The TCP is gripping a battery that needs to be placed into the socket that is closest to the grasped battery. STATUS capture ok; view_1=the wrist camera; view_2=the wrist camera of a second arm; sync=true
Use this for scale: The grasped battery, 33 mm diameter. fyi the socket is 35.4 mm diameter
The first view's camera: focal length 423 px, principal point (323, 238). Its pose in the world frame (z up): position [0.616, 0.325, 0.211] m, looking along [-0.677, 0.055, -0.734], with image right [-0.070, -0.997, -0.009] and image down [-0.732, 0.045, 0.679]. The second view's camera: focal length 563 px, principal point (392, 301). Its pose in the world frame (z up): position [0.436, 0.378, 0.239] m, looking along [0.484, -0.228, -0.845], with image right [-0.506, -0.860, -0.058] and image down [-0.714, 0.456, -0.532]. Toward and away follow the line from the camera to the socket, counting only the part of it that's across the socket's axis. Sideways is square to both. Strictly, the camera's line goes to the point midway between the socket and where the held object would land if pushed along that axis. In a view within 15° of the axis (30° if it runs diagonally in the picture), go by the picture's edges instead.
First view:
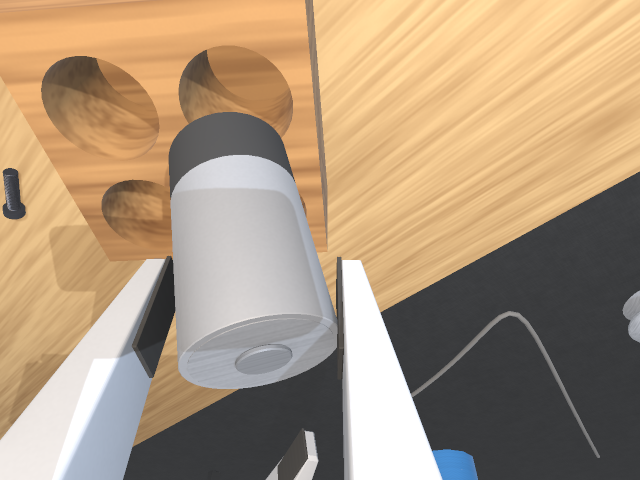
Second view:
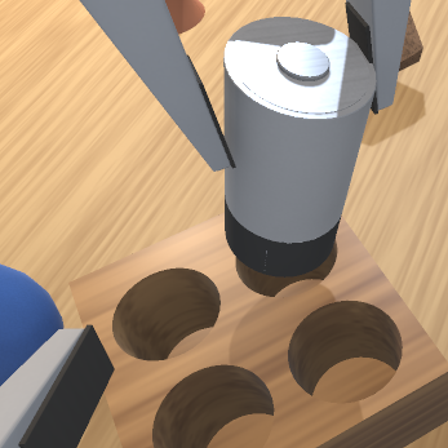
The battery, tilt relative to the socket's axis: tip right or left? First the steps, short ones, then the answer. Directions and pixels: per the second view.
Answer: Tip at (280, 232)
50 mm back along its center line: (297, 104)
If it were straight, that would be at (232, 95)
The difference has a component of 58.3 px right
At about 4.32 px/mm, that's 58.3 / 4.32 = 13.5 mm
Its rear end leans asin(13.5 / 50) = 16° that way, so its tip points left
Final answer: left

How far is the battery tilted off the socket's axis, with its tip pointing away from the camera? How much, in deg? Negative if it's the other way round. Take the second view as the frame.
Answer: 8

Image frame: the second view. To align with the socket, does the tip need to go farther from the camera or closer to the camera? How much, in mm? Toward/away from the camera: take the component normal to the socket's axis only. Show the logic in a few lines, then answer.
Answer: The second view: tip at (280, 232), socket at (286, 254)
The first view: tip at (229, 160), socket at (236, 104)
Let g be the gap along the axis, d the offset away from the second view's camera, and s the offset to the right in the second view
s ≈ 0.7 mm
In the second view it looks 6.8 mm out along the axis: 0.63 g + 0.77 d = 6.8
In the first view it looks 15.3 mm out along the axis: 0.46 g - 0.83 d - 0.3 s = 15.3
Solving: g = 20.1 mm, d = -7.6 mm
Final answer: farther, 7.6 mm

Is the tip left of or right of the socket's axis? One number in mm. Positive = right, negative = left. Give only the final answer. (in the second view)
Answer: 0.7
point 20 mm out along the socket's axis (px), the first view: (225, 136)
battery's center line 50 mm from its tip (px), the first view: (255, 309)
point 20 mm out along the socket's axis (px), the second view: (272, 215)
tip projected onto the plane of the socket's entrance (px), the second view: (294, 270)
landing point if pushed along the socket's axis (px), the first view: (239, 126)
